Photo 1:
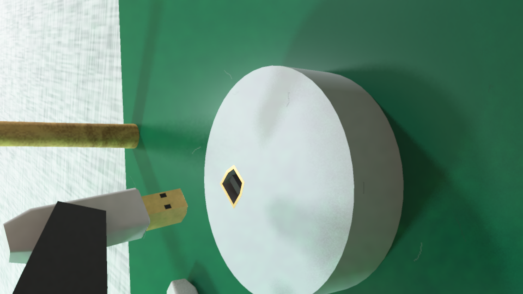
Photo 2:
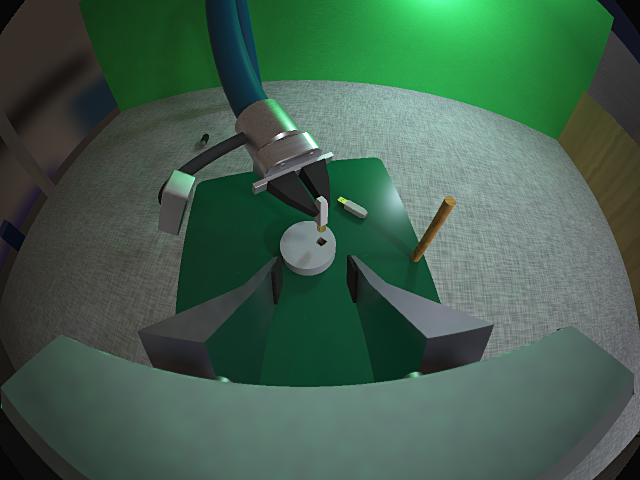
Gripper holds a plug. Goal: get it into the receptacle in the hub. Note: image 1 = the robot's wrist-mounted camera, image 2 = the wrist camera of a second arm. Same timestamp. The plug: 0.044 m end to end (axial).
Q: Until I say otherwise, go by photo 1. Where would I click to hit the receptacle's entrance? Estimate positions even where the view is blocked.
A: (232, 184)
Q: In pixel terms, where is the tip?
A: (180, 203)
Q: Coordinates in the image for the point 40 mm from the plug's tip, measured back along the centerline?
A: (25, 238)
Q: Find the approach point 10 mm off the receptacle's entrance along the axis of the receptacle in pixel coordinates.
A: (204, 186)
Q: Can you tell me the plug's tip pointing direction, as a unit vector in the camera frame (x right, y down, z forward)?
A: [0.80, -0.14, 0.58]
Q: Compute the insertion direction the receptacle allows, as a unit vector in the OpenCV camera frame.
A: [0.79, 0.00, 0.61]
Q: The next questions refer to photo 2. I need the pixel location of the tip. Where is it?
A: (321, 230)
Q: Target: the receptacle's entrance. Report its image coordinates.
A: (321, 241)
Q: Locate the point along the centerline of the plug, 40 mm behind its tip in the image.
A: (321, 202)
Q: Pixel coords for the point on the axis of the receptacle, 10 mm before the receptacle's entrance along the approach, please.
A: (321, 237)
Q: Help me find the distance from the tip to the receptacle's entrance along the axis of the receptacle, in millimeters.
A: 17.6 mm
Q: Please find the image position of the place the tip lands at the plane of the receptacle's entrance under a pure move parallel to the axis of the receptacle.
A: (321, 238)
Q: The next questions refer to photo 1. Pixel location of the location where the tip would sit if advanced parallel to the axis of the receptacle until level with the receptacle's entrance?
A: (232, 199)
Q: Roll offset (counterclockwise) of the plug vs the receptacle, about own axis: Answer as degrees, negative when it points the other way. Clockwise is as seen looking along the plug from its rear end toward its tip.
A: -12
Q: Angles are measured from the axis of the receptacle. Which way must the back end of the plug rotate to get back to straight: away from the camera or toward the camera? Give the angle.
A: Toward the camera, 3°
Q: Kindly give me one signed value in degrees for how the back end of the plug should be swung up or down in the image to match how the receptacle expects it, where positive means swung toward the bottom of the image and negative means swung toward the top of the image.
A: -8°
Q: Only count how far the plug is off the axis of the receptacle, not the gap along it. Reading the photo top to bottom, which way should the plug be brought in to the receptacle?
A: Toward the top
